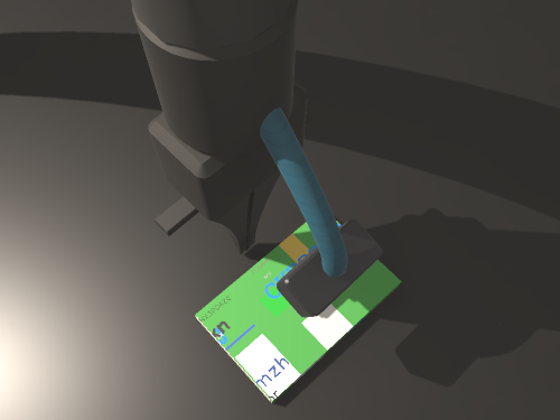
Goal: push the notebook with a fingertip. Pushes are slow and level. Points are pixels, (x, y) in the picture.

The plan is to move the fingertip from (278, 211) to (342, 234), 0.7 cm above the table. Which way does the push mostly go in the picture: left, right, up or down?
right

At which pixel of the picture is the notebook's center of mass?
(299, 300)

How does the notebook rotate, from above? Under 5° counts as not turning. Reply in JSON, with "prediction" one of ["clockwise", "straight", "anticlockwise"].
{"prediction": "clockwise"}
